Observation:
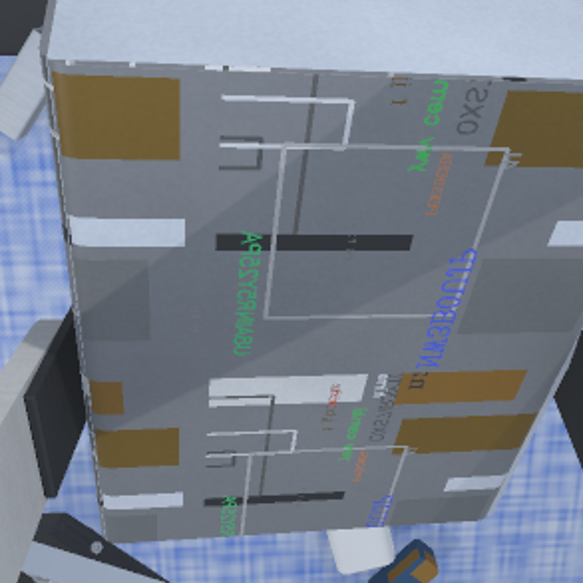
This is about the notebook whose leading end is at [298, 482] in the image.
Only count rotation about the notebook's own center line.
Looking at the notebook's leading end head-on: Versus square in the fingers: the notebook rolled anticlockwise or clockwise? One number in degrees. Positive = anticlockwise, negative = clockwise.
-8
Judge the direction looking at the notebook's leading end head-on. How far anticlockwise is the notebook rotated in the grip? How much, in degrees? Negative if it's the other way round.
-8
